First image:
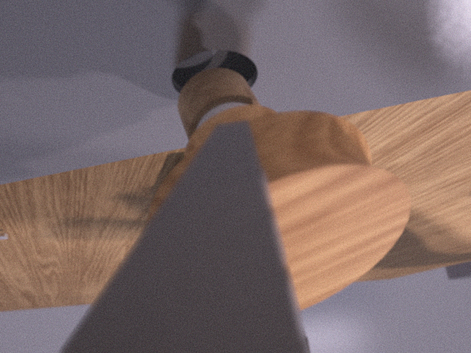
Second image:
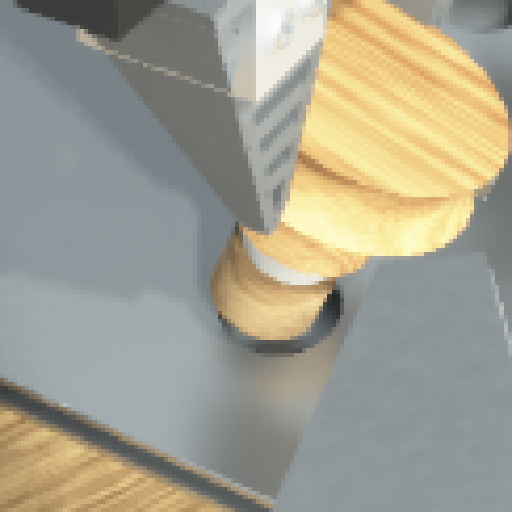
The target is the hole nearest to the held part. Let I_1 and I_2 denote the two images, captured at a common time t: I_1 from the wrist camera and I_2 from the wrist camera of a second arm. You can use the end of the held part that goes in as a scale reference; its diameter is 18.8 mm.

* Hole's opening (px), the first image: (215, 78)
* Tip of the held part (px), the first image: (213, 99)
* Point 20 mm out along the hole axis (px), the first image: (223, 151)
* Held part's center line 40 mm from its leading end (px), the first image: (271, 220)
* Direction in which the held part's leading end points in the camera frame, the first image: [-0.31, -0.69, 0.66]
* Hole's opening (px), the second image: (280, 301)
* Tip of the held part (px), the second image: (261, 299)
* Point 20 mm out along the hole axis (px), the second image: (274, 231)
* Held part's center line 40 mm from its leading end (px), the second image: (351, 130)
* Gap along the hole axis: 4 mm
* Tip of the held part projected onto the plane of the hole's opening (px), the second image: (262, 311)
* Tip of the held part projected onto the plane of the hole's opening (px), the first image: (211, 87)
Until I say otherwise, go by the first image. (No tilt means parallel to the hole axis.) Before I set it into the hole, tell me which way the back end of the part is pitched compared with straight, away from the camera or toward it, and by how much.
Toward the camera by 21°
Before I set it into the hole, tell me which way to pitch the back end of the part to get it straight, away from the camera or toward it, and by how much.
Away from the camera by 21°
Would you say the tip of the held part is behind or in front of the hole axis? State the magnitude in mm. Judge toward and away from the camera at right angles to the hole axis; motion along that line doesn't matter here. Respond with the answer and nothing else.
Behind, 3 mm
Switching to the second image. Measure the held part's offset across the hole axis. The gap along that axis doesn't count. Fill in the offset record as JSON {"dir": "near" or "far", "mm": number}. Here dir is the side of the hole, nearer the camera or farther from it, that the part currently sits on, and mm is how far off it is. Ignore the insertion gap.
{"dir": "near", "mm": 2}
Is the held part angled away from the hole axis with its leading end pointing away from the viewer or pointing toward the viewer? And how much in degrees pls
Toward, 7°
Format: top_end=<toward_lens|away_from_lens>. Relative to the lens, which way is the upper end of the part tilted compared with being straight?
top_end=away_from_lens
